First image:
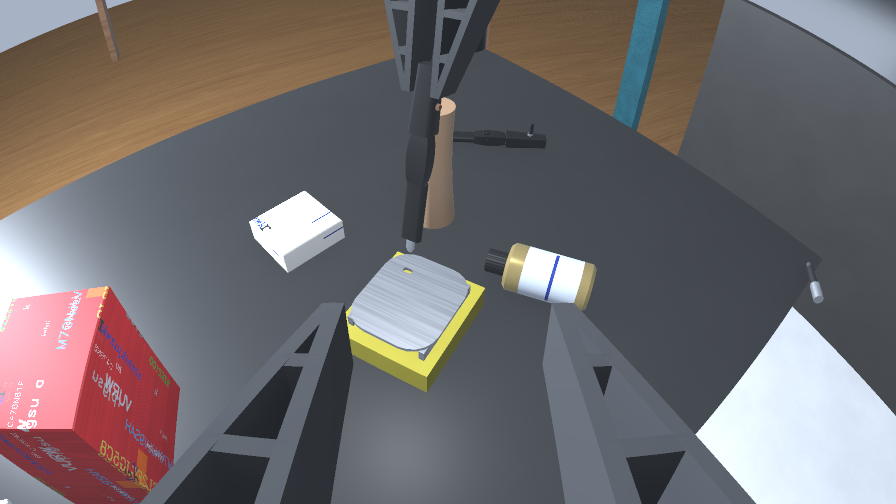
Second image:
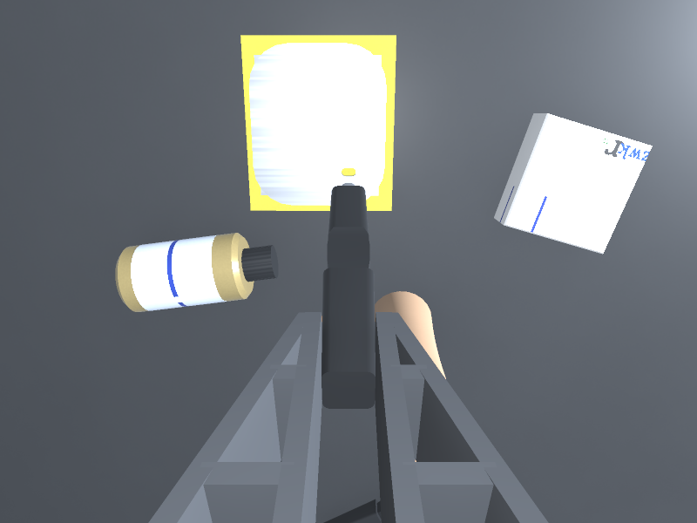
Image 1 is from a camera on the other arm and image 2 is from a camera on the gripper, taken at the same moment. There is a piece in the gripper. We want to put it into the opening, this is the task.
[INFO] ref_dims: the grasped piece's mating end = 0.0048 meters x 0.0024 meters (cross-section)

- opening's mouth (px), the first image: (407, 270)
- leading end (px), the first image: (409, 251)
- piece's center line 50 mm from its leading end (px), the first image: (419, 163)
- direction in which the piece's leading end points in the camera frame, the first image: [-0.13, 0.83, 0.54]
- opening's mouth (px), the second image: (348, 172)
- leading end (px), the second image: (348, 183)
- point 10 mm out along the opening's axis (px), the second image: (348, 175)
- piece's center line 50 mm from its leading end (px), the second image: (348, 254)
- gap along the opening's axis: 12 mm
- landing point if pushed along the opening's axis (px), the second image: (348, 179)
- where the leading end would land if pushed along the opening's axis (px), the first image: (410, 267)
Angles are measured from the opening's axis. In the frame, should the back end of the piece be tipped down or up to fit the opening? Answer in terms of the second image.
up
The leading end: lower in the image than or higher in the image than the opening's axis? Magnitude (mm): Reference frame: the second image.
lower, 3 mm
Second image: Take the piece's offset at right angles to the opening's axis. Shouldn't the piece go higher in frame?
Yes
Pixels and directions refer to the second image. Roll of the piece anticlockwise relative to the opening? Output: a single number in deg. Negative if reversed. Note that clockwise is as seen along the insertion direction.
0
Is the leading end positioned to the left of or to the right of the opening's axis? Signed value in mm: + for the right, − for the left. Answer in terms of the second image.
0
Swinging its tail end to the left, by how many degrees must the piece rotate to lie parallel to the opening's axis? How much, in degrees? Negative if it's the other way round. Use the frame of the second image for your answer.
+1
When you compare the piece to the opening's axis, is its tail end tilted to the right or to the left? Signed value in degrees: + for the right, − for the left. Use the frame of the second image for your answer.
+1
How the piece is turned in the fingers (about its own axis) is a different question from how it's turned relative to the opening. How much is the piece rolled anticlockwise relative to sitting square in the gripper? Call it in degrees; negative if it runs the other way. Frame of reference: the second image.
0
